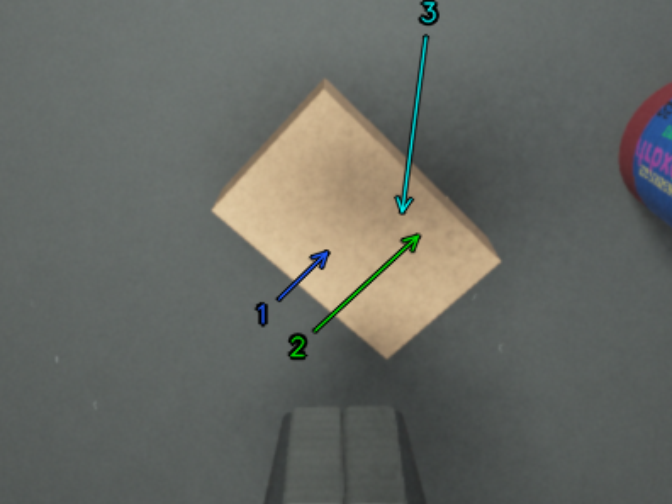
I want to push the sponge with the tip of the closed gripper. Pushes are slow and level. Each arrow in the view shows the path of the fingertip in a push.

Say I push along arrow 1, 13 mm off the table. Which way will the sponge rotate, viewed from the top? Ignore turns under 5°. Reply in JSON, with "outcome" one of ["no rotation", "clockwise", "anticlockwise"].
{"outcome": "no rotation"}
